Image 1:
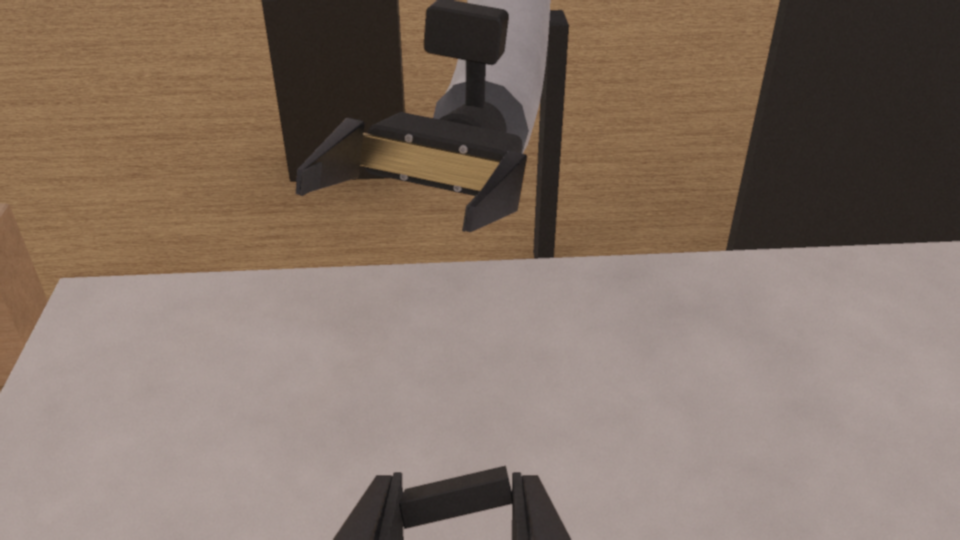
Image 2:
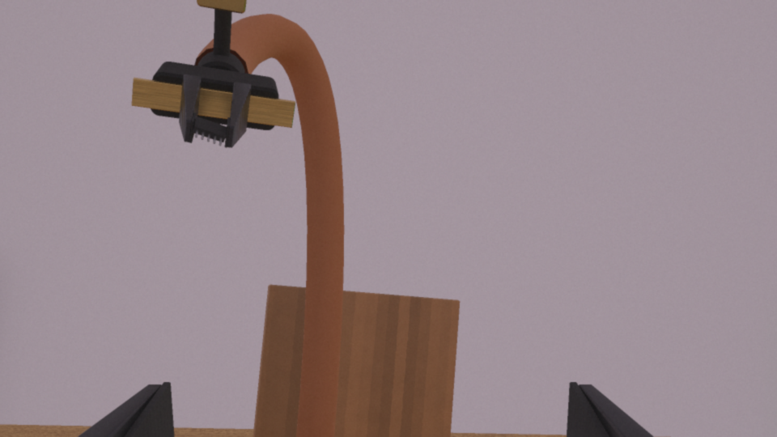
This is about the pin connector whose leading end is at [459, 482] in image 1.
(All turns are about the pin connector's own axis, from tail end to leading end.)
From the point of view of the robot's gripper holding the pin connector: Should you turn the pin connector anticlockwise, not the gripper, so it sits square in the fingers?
no
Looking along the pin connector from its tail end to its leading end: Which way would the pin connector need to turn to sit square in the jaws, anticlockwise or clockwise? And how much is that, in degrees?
clockwise, 12.9 deg
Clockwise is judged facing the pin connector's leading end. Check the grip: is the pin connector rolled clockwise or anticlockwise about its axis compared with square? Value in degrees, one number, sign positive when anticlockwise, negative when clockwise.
-12.9
